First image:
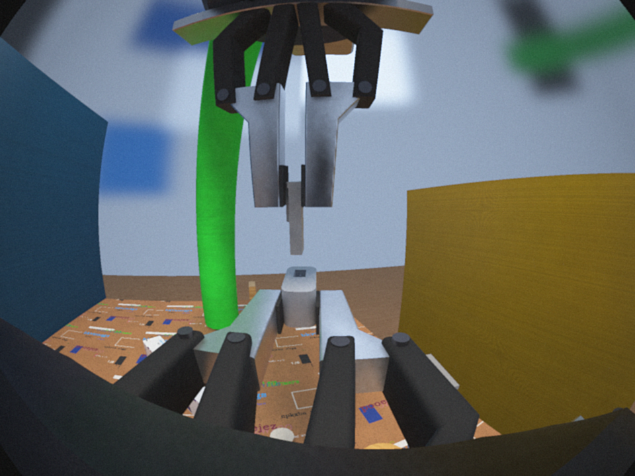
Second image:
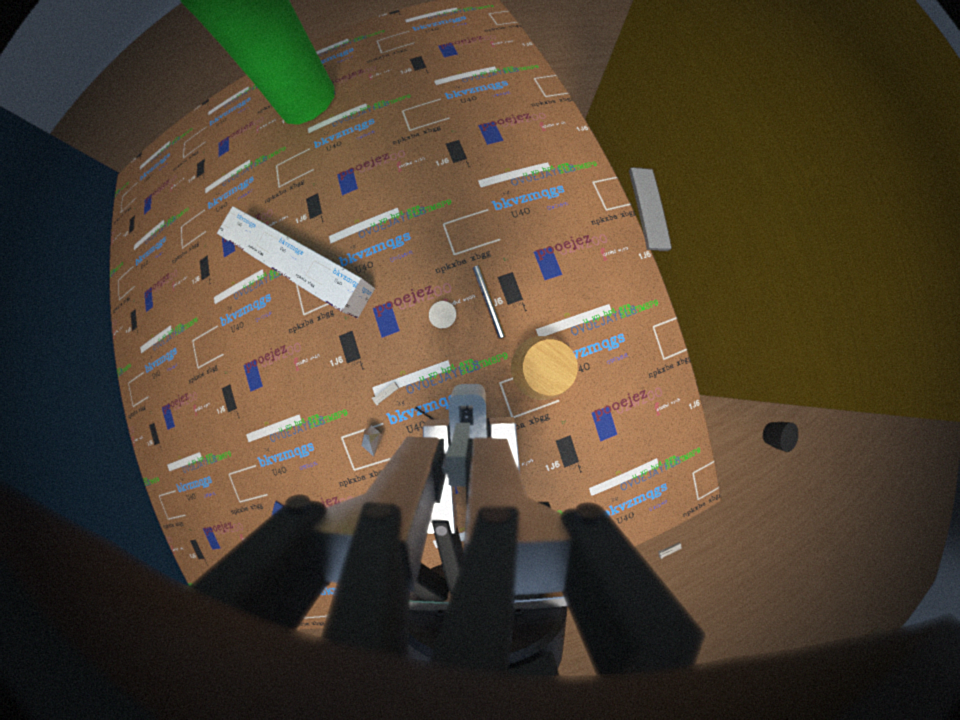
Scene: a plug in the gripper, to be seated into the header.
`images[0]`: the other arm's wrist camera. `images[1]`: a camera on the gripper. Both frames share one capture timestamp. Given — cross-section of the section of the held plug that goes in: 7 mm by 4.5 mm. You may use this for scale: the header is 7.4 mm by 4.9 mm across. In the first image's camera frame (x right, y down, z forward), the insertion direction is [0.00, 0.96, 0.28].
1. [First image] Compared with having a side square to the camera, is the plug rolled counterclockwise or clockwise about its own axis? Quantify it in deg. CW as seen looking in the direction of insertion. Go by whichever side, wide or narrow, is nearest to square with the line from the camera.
clockwise, 8°

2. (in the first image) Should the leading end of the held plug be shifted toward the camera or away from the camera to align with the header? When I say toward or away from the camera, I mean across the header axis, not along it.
away

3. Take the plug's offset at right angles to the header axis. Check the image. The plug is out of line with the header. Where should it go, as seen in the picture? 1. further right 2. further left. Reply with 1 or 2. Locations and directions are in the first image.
1

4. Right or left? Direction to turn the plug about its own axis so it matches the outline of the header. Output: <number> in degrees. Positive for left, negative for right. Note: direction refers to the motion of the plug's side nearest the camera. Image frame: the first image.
-2
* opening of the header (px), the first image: x=300, y=273
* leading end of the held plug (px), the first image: x=297, y=252
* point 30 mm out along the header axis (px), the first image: x=298, y=200
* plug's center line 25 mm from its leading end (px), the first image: x=296, y=187
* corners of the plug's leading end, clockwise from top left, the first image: x=292, y=249, x=303, y=249, x=302, y=255, x=290, y=255
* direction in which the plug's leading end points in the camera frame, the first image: [0.00, 0.96, 0.28]
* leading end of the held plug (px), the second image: x=463, y=433
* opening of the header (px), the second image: x=466, y=415
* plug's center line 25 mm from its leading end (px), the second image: x=457, y=467
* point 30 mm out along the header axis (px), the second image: x=460, y=450
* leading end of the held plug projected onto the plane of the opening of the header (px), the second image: x=464, y=422
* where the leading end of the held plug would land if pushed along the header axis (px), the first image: x=298, y=275
